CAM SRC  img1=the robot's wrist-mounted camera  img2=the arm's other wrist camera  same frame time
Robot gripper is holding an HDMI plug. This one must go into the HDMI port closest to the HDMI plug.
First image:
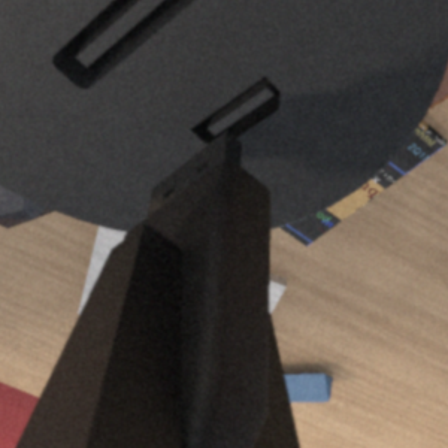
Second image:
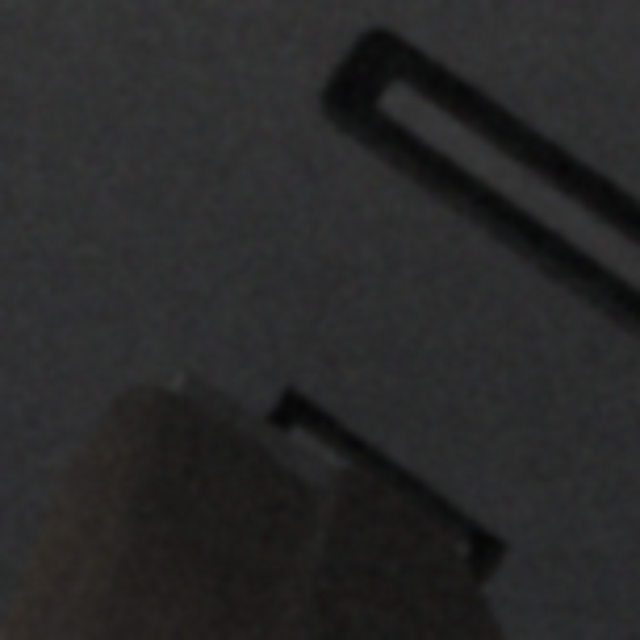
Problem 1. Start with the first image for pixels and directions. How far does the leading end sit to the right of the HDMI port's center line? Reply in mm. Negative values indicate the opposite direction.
-2

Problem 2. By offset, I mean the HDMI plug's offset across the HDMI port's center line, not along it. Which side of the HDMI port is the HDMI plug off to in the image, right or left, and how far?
Left, 2 mm

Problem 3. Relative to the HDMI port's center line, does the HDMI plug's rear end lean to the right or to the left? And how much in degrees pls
8° right

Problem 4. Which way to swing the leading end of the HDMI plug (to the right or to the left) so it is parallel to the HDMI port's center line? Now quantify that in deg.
8° right

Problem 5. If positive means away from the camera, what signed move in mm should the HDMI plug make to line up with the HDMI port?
-5 mm

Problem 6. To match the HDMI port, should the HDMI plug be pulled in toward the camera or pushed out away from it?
Pulled in

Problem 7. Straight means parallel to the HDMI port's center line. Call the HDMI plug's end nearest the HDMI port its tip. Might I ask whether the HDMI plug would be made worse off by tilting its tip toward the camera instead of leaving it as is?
No

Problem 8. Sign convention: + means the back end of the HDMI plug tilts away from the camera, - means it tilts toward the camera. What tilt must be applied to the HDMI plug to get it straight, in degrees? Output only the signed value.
+4

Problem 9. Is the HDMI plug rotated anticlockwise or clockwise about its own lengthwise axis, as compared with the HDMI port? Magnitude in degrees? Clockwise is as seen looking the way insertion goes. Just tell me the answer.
0°

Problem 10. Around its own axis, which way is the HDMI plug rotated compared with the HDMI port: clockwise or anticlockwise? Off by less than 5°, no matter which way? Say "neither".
neither
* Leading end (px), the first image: (201, 169)
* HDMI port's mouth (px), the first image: (238, 116)
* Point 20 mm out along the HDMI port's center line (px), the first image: (204, 221)
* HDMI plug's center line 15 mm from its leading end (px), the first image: (191, 251)
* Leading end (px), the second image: (275, 477)
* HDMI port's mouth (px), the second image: (373, 502)
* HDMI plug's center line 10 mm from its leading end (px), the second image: (264, 562)
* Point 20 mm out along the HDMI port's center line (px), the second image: (340, 614)
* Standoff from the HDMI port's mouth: 7 mm
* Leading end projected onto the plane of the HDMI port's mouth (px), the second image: (291, 446)
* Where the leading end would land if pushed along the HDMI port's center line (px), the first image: (213, 135)
